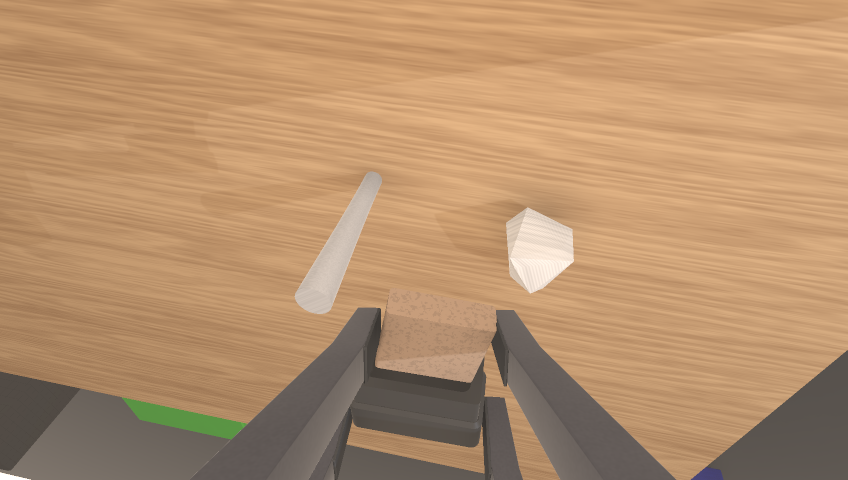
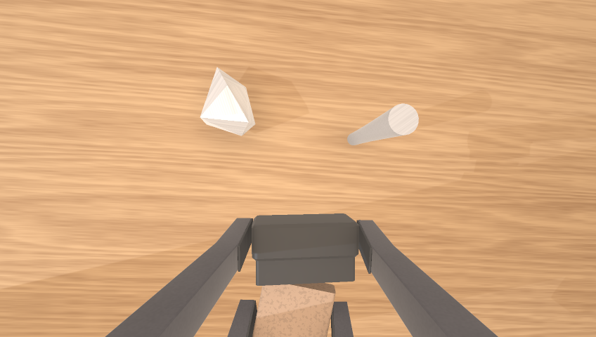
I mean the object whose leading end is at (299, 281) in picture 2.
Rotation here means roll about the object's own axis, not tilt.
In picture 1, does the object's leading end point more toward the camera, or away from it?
Away
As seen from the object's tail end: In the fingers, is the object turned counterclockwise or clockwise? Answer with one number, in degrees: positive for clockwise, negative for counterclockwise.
2
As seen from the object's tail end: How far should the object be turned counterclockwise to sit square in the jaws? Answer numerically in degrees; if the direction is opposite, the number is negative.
2
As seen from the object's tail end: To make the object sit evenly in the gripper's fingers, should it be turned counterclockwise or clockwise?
Counterclockwise
